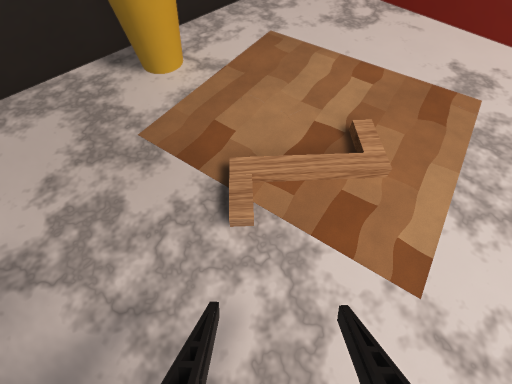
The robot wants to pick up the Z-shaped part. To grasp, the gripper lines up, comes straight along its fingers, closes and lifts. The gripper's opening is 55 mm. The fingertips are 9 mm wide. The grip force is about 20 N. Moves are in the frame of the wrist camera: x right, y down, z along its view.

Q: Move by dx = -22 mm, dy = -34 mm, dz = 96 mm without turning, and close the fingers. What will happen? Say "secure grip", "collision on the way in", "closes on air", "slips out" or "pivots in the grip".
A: secure grip

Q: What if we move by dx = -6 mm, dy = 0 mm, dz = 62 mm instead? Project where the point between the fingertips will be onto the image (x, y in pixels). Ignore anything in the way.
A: (262, 270)

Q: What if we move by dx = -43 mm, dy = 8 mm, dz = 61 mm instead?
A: (209, 281)
